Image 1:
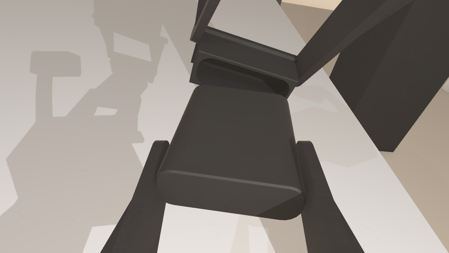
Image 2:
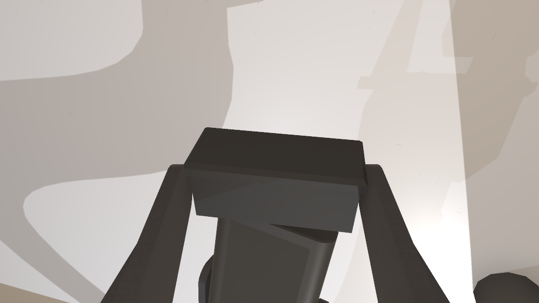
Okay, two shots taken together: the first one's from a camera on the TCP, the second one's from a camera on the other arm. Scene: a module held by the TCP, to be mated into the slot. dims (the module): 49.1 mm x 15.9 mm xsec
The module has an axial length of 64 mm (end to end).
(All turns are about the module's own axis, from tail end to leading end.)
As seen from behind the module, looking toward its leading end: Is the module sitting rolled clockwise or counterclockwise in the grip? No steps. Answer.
clockwise

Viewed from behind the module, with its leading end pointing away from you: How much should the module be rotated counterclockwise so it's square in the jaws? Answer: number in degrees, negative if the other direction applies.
6

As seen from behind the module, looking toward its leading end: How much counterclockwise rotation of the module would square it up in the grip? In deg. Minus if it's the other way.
6
